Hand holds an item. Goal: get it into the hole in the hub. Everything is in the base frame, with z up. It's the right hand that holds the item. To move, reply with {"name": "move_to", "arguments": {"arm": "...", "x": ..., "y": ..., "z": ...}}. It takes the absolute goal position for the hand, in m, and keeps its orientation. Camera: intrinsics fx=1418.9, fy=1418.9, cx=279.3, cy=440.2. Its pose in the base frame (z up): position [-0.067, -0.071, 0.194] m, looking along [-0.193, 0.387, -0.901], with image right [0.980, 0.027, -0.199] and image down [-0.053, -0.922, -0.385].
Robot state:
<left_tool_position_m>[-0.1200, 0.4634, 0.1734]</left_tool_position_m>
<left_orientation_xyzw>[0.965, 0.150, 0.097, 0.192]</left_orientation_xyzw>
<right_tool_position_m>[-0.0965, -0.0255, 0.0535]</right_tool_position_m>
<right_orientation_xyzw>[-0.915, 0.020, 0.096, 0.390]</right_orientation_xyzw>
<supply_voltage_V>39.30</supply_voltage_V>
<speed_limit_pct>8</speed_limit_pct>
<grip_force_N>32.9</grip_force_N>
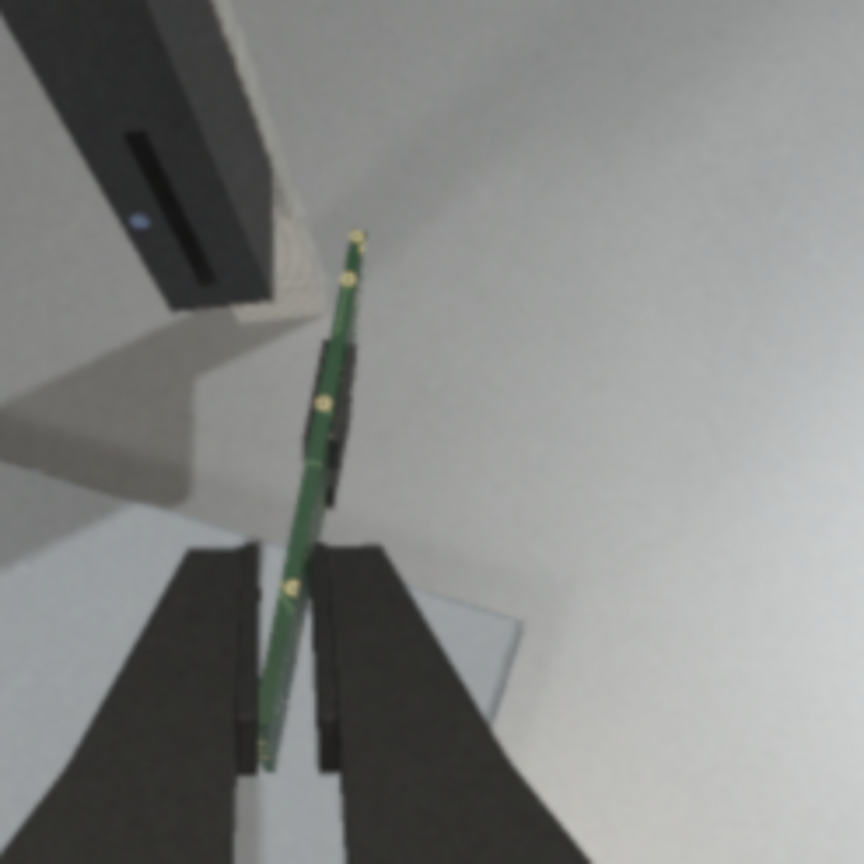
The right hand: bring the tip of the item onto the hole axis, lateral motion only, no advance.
{"name": "move_to", "arguments": {"arm": "right", "x": -0.1156, "y": -0.0263, "z": 0.0589}}

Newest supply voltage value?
39.30 V

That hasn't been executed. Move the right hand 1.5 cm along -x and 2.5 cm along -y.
{"name": "move_to", "arguments": {"arm": "right", "x": -0.1115, "y": -0.0505, "z": 0.0535}}
